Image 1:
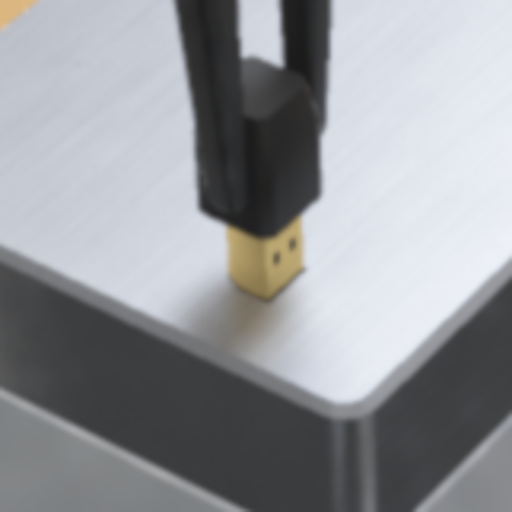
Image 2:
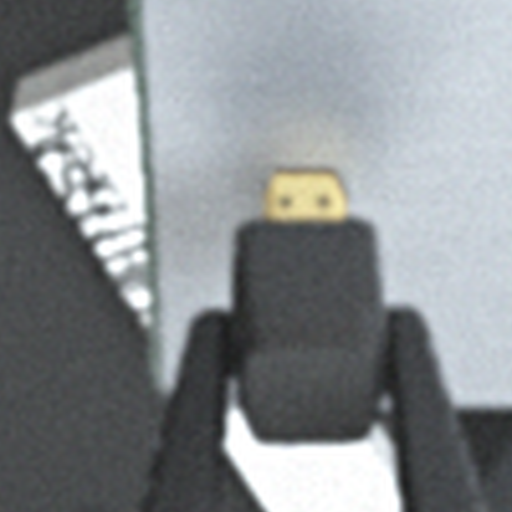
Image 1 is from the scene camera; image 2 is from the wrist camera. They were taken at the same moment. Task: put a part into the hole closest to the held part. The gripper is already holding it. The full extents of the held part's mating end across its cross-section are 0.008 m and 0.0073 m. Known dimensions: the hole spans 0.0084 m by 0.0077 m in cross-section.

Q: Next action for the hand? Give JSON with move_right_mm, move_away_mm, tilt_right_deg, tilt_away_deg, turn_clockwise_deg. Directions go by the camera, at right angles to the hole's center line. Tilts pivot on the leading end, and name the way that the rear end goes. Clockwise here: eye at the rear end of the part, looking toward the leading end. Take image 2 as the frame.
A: {"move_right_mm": 0.2, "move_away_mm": 0.1, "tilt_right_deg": 0, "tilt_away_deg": 0, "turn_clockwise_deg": 0}
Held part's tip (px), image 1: (263, 274)
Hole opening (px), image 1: (264, 274)
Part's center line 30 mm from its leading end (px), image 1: (255, 92)
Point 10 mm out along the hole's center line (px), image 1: (261, 215)
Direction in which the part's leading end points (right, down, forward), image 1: [0.06, 0.83, 0.55]
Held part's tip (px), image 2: (304, 204)
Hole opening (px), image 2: (306, 204)
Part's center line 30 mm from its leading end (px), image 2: (309, 392)
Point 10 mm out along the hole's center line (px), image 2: (307, 259)
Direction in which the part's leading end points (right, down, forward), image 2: [-0.01, -0.43, 0.90]
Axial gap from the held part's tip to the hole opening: 0.2 mm
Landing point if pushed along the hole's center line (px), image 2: (304, 203)
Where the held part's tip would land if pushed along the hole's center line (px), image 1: (263, 275)

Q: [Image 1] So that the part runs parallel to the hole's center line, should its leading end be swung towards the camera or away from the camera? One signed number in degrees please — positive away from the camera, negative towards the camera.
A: 0

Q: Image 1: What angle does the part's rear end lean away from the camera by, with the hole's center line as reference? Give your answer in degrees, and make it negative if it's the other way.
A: 0
